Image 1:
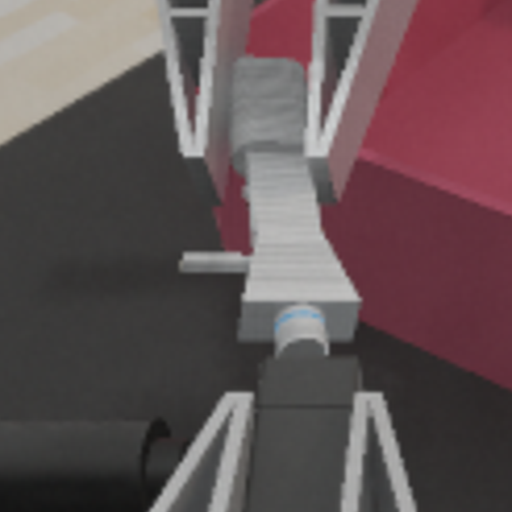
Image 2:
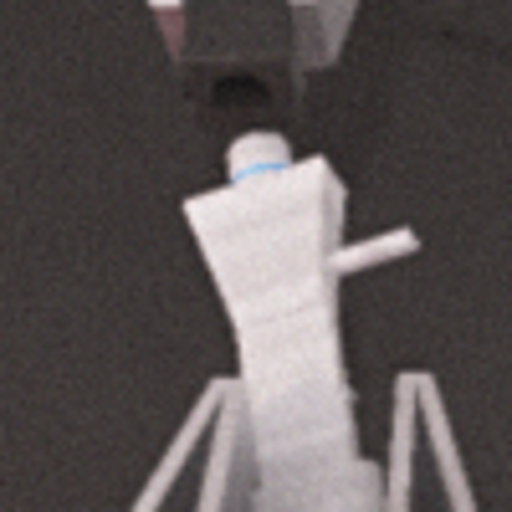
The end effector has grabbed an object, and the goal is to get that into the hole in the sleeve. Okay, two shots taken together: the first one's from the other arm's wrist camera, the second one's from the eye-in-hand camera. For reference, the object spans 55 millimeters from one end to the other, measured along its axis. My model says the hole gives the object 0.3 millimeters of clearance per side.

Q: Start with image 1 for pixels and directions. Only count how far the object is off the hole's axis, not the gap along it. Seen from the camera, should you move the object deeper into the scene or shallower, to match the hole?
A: Shallower
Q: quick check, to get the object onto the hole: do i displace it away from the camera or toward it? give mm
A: toward the camera, 3 mm
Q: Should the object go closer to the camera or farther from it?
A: Closer
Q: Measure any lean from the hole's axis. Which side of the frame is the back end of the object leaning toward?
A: Left
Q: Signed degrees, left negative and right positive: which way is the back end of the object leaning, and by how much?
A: -10°
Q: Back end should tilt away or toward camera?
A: toward
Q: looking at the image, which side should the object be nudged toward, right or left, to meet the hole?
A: right
